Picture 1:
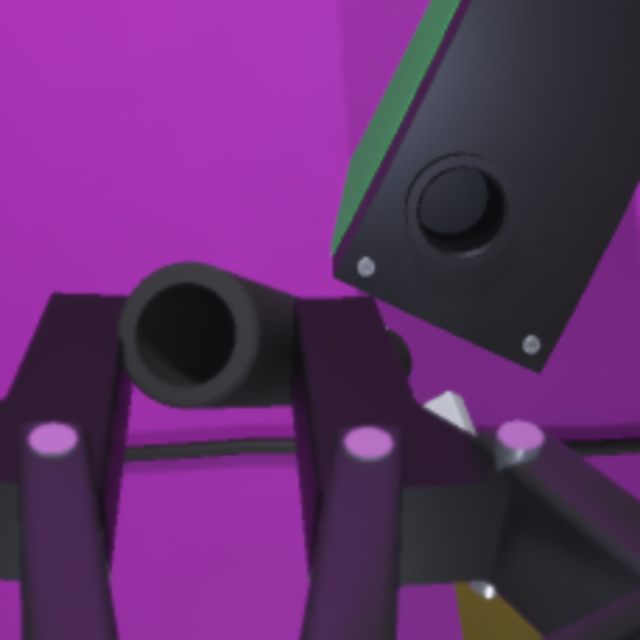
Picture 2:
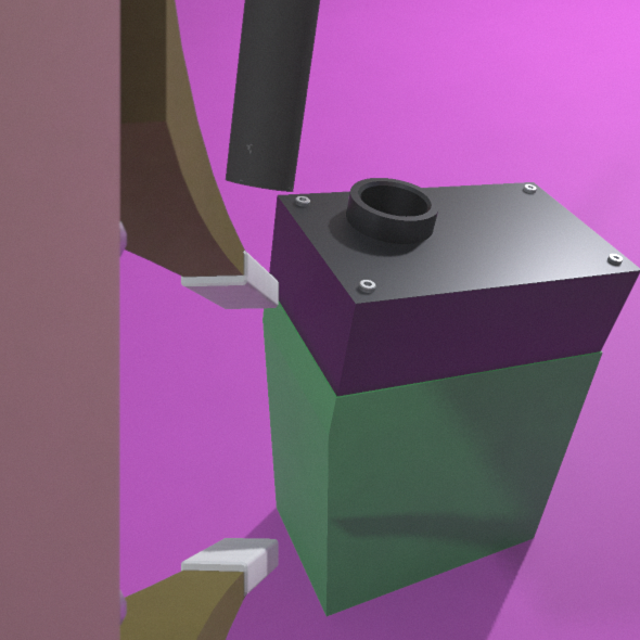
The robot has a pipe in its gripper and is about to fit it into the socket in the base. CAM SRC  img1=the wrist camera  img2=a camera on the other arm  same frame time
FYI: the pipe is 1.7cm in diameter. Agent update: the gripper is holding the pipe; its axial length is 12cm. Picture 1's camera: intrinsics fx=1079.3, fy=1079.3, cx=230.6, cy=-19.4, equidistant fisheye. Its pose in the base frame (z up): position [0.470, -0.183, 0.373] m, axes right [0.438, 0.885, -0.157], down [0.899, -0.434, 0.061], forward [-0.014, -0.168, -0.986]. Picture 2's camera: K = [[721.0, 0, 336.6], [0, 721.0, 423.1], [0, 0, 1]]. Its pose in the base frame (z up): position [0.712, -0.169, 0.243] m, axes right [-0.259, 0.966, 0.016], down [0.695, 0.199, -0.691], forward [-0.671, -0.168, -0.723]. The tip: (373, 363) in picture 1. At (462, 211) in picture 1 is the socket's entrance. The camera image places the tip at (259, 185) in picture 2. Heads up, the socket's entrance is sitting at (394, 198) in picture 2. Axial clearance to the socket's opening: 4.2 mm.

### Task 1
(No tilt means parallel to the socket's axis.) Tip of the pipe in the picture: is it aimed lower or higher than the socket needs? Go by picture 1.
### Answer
lower

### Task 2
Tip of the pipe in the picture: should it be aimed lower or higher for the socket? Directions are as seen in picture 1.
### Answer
higher

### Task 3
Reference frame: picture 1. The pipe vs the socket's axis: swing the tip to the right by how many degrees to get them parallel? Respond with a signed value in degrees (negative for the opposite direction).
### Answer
-12

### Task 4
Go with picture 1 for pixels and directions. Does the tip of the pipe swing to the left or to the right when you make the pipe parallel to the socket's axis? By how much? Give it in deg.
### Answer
left, 12°

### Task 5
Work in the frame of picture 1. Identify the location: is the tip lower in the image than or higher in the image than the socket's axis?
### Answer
lower
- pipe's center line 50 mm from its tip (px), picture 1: (322, 356)
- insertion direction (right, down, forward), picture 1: [0.09, 0.07, 0.99]
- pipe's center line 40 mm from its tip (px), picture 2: (282, 4)
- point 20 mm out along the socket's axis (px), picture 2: (411, 124)
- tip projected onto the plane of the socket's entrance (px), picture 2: (258, 201)
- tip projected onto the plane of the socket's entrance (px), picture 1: (372, 358)
